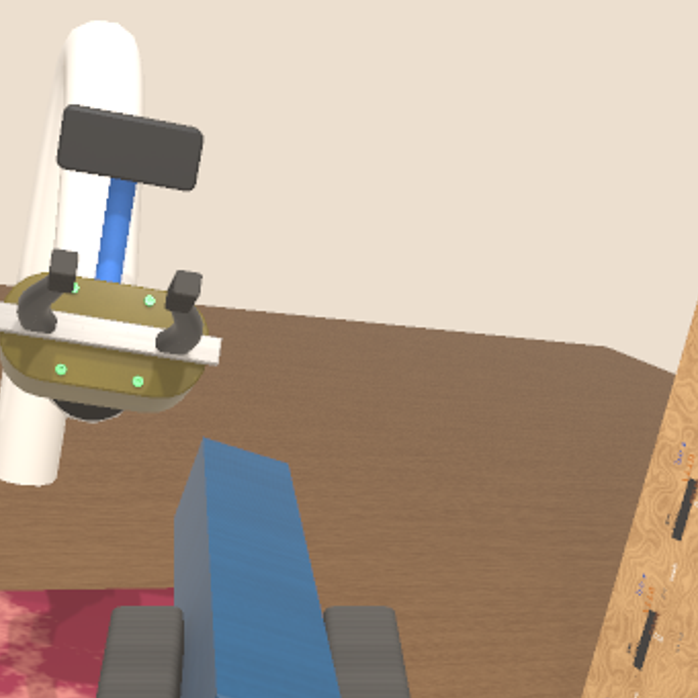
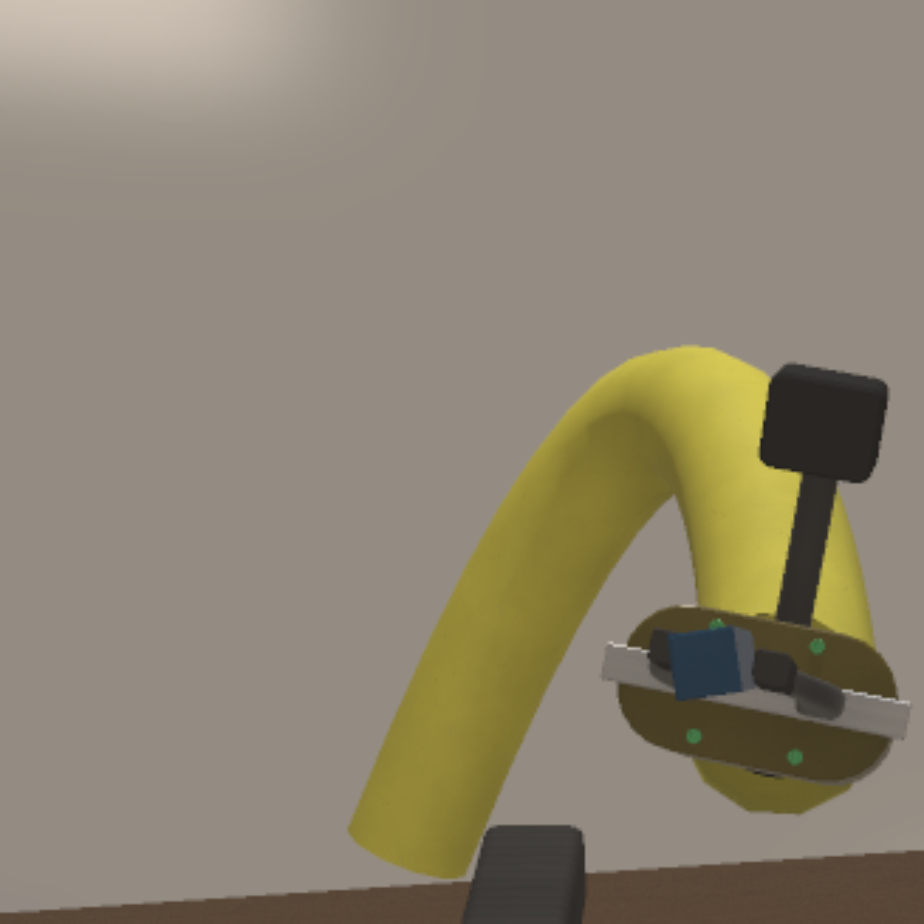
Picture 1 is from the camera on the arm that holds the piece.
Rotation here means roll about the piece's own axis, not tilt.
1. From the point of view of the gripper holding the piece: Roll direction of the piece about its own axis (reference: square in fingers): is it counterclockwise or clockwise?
clockwise
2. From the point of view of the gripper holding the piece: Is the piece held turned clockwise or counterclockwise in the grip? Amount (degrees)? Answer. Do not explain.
clockwise, 19°
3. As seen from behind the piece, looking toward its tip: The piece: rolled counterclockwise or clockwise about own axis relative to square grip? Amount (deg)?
clockwise, 19°
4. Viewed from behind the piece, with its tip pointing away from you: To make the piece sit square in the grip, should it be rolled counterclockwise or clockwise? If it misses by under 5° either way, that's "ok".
counterclockwise
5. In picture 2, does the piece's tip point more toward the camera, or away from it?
toward
